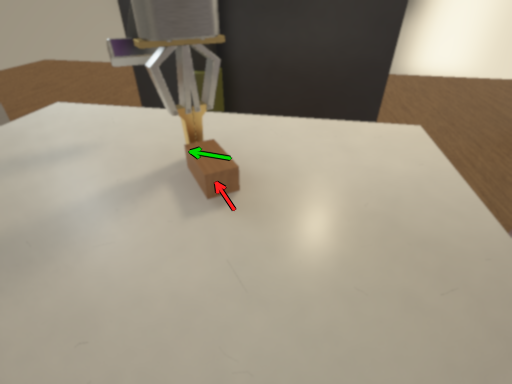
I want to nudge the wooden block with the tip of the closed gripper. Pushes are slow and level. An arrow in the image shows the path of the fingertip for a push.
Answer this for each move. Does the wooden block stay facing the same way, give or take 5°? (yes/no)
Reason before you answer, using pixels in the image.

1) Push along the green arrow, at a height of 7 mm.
Center of mass: (210, 166)
Path: (229, 158) to (191, 151)
Looking along the push, its line passes 38 mm right of the center of mass.
Pushing on the right turns it counterclockwise.
Answer: no
